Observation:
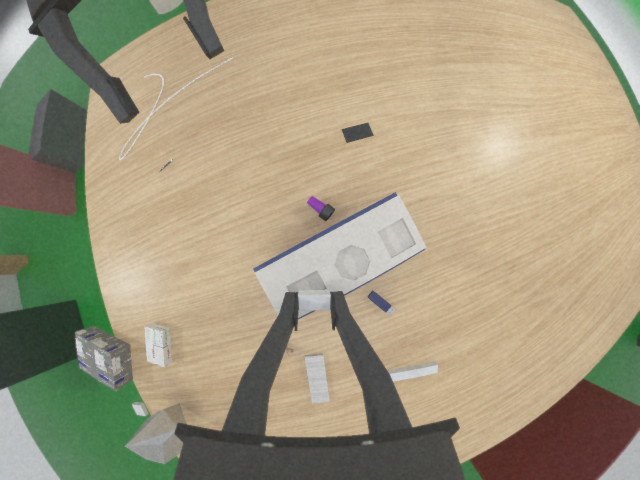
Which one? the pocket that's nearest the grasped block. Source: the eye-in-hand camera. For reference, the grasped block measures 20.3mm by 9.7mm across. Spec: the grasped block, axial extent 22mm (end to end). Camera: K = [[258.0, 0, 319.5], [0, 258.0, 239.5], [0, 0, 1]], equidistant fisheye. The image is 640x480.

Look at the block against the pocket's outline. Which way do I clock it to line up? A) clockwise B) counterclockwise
B

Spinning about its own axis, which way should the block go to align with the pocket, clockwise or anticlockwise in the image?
It should go anticlockwise.

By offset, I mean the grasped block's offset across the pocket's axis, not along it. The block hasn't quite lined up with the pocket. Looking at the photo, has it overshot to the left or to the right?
It has overshot to the right.

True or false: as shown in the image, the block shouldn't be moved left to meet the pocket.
False

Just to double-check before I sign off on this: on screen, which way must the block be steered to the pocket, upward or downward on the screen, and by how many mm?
Upward, 5.4 mm
